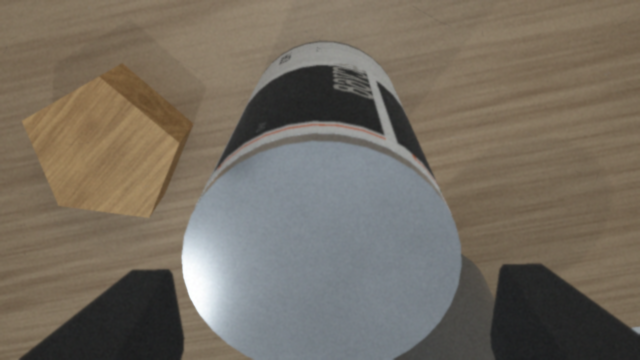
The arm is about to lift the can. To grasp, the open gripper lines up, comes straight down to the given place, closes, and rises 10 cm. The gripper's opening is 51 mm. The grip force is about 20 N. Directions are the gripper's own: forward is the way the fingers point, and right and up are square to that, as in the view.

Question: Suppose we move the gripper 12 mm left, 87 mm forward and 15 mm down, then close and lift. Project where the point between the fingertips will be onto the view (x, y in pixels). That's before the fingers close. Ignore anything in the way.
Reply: (296, 172)

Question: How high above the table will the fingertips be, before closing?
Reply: 70 mm

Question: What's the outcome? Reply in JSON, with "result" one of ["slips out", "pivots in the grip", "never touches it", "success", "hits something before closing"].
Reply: {"result": "hits something before closing"}
